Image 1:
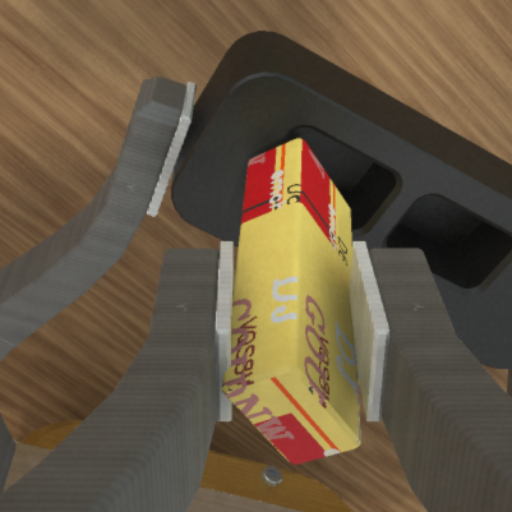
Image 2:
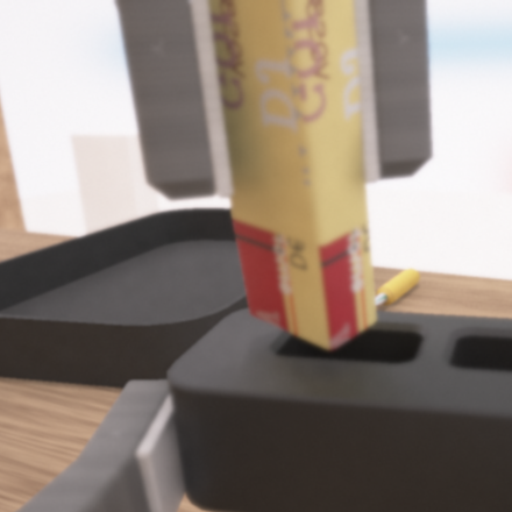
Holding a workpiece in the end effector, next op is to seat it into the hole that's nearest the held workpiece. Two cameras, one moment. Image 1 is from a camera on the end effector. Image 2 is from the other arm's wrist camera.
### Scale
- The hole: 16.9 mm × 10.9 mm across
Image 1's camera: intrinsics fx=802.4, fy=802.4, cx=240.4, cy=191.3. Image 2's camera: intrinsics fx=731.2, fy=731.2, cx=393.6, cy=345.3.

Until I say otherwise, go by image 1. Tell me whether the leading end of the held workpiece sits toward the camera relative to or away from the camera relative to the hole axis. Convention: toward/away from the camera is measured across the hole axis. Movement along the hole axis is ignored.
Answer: Toward
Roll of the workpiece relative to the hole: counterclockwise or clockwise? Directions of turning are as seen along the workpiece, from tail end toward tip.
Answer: Clockwise
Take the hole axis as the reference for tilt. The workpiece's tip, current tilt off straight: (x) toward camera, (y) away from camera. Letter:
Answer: x
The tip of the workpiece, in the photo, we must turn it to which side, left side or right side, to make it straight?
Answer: left
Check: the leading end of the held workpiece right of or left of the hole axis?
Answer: Left
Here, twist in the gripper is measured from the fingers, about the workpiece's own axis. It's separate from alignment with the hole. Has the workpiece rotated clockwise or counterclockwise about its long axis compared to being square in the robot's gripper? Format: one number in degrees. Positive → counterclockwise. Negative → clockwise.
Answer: 31
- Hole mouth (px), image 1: (329, 183)
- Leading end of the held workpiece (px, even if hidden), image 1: (300, 185)
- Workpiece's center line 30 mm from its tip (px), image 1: (294, 364)
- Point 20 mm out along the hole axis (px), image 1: (347, 270)
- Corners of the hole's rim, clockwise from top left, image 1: (299, 124), (403, 180), (358, 238), (256, 186)
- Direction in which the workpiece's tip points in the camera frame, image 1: [0.08, -0.63, 0.77]
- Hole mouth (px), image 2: (351, 339)
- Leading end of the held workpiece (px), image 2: (312, 319)
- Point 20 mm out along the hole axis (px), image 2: (343, 173)
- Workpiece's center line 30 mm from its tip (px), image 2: (278, 57)
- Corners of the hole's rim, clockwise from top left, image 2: (299, 319), (426, 326), (411, 362), (269, 352)
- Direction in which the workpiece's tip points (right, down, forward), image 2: [0.05, 0.84, 0.55]
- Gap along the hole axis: 2.8 mm
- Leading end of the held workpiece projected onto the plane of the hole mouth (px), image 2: (314, 340)
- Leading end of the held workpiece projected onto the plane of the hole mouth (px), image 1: (298, 175)
